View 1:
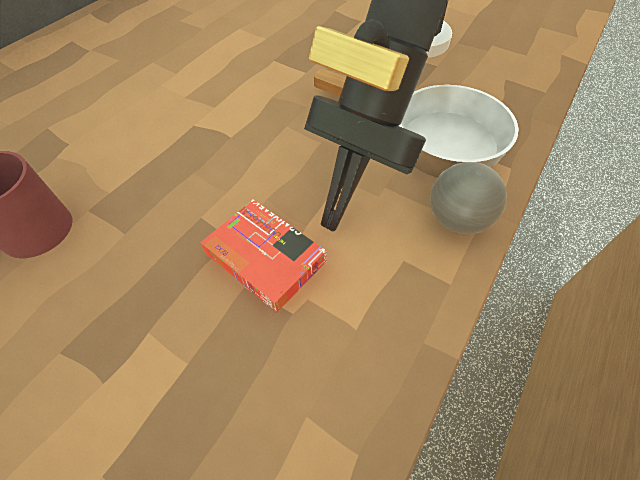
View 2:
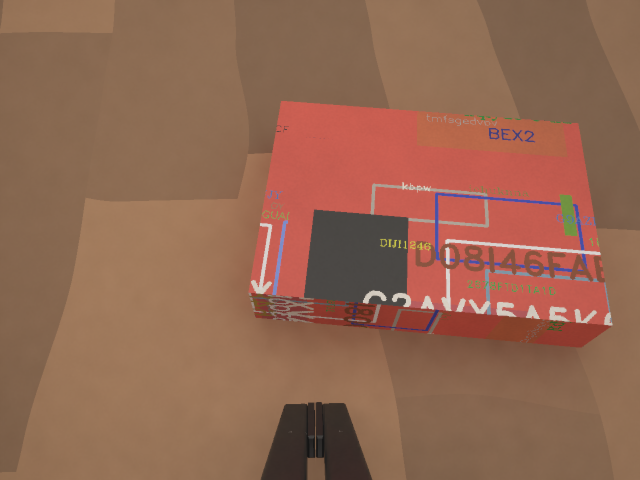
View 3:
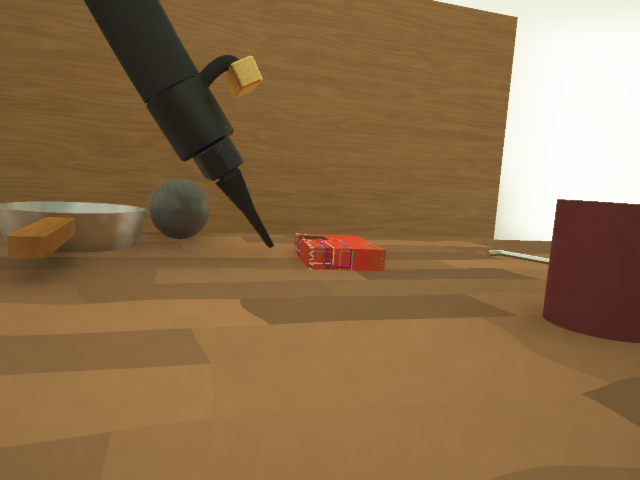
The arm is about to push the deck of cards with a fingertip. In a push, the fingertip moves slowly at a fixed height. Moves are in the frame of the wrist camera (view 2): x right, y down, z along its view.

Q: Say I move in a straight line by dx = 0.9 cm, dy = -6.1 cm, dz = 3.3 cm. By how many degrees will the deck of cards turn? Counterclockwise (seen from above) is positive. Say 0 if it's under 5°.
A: -32

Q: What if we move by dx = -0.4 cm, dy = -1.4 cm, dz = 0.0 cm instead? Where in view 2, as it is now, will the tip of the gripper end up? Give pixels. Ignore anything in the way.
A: (301, 357)
